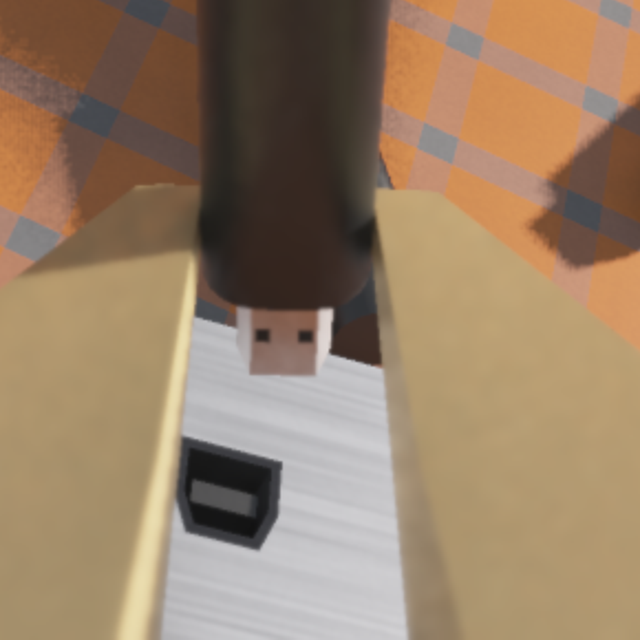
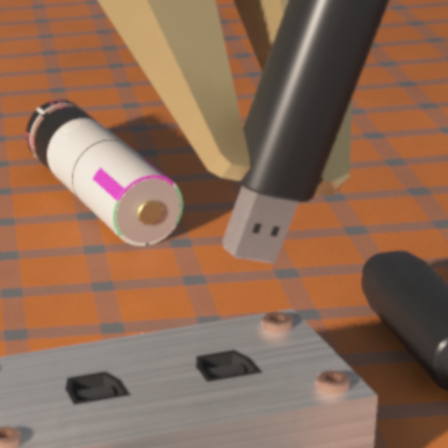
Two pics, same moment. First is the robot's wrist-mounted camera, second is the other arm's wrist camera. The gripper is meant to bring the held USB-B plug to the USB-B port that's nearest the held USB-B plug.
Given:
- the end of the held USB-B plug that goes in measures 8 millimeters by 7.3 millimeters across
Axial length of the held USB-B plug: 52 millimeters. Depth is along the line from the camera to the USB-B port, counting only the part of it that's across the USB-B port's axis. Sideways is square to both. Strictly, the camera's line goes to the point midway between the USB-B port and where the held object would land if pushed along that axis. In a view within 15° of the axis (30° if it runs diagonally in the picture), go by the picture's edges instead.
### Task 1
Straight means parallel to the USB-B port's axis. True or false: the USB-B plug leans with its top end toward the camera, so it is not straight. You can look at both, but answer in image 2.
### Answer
False

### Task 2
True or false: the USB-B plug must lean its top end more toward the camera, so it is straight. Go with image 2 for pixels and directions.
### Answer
True

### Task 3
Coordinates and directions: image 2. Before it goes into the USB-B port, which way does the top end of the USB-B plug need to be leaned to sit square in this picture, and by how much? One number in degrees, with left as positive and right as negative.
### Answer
17.8°

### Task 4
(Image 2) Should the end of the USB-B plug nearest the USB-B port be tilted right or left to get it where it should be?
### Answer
right

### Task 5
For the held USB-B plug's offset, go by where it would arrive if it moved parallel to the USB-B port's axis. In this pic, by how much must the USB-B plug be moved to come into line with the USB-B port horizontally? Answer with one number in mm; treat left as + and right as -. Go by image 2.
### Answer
+3 mm
